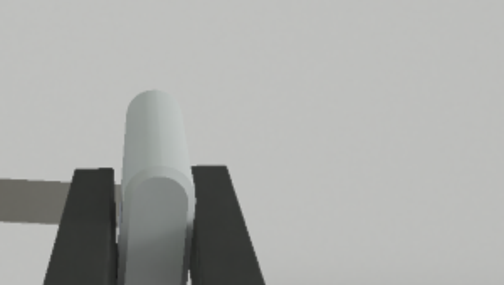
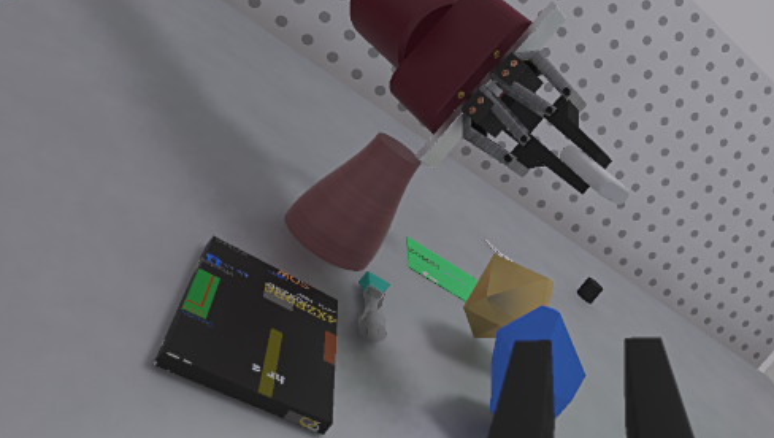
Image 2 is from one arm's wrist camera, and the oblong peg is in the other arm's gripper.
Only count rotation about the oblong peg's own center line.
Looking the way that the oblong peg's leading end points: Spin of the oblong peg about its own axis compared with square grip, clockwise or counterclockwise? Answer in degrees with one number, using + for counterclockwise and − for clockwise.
-5.6
